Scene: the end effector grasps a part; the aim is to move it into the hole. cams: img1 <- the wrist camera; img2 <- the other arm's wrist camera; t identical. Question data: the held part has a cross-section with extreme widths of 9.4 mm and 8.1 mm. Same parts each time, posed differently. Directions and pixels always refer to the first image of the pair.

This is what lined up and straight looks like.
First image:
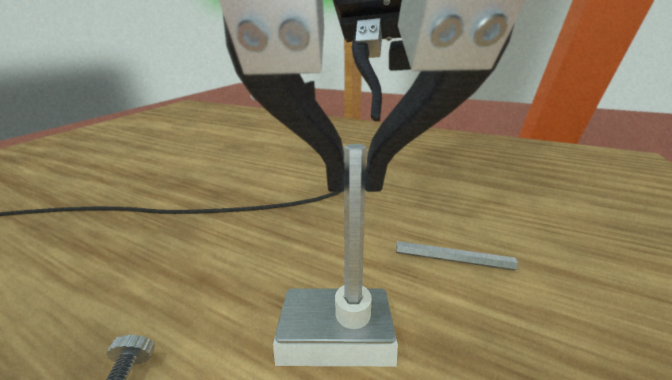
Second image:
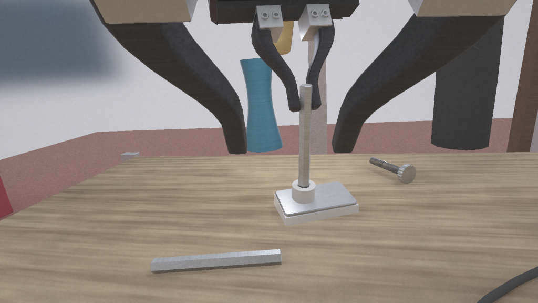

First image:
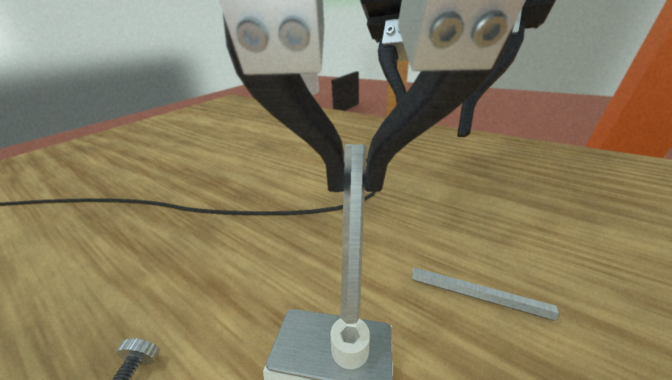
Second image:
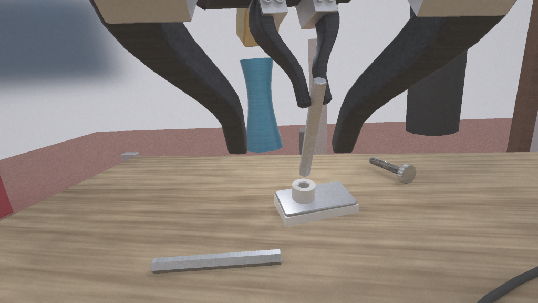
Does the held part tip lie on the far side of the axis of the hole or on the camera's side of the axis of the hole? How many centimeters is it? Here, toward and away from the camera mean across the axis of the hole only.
0.00 cm

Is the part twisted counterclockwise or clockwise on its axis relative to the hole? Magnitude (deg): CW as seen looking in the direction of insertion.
Counterclockwise, 17 deg
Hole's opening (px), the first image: (350, 333)
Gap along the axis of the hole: 1.07 cm

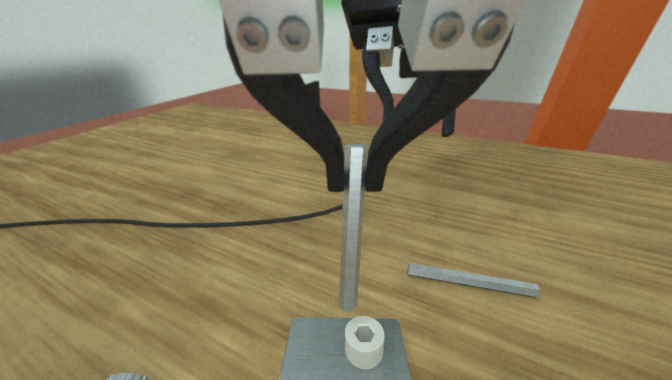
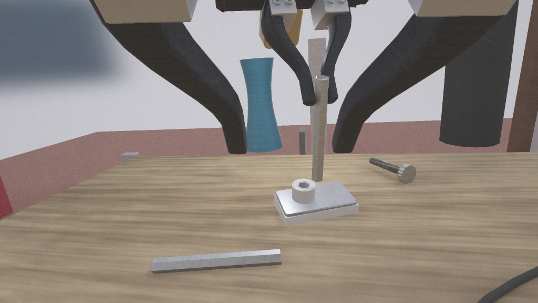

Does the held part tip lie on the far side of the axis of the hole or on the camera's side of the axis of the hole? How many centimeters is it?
Far side, 0.77 cm

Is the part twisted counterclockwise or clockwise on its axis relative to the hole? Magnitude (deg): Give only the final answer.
Counterclockwise, 1 deg
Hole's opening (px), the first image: (364, 332)
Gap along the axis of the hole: 0.87 cm

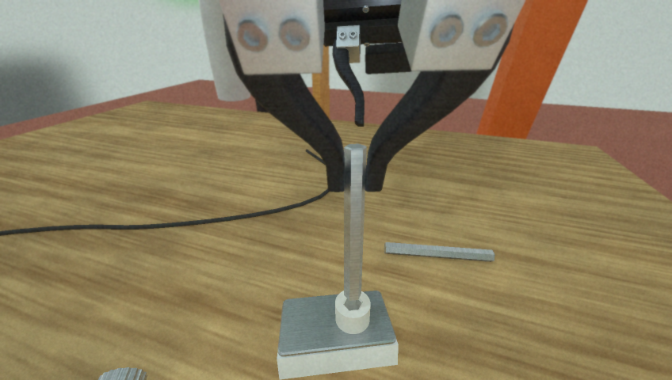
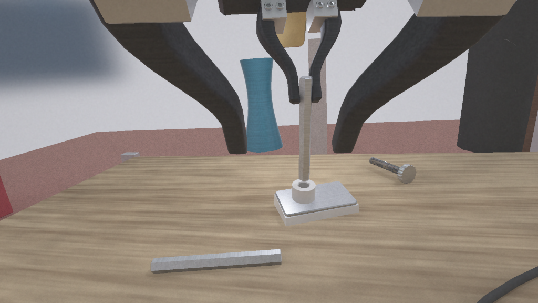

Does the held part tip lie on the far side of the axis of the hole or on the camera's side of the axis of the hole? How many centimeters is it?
0.00 cm

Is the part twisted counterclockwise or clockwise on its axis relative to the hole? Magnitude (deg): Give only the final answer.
0 deg
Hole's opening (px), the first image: (352, 302)
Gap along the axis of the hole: 0.56 cm

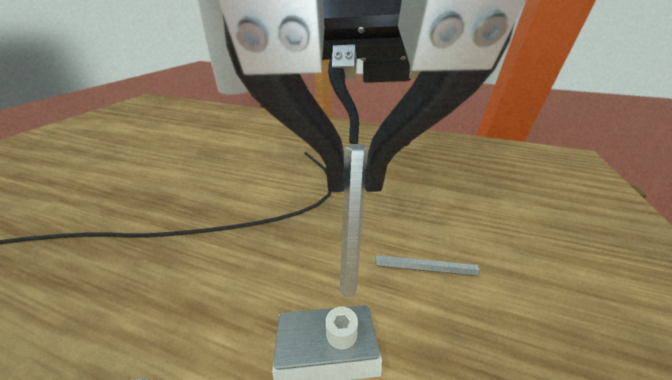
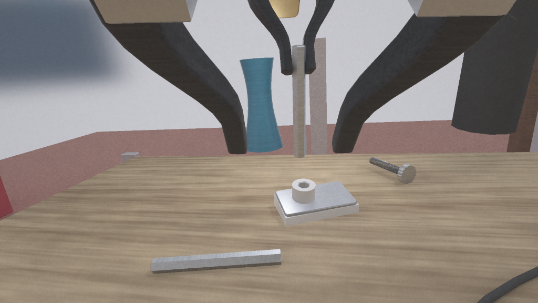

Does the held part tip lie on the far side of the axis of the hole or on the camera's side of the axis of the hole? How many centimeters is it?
Camera's side, 0.08 cm

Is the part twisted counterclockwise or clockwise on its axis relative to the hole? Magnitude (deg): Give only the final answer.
Clockwise, 2 deg
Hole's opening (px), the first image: (341, 320)
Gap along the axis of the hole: 2.64 cm
